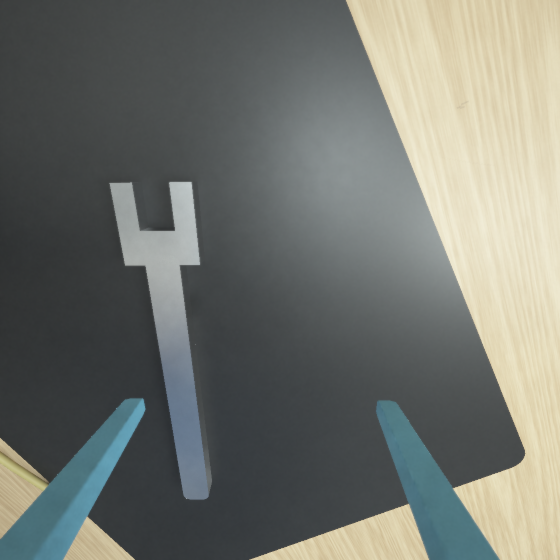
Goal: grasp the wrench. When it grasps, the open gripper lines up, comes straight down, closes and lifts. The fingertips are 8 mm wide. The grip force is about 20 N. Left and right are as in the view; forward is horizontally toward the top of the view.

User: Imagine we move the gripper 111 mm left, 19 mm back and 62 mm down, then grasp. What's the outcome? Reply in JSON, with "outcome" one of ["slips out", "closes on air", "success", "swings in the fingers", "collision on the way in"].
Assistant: {"outcome": "collision on the way in"}

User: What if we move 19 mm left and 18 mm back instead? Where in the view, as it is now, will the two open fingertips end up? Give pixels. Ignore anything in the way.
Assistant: (107, 435) and (329, 438)

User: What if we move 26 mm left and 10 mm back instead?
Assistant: (87, 423) and (312, 425)

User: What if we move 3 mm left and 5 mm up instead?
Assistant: (132, 412) and (373, 414)
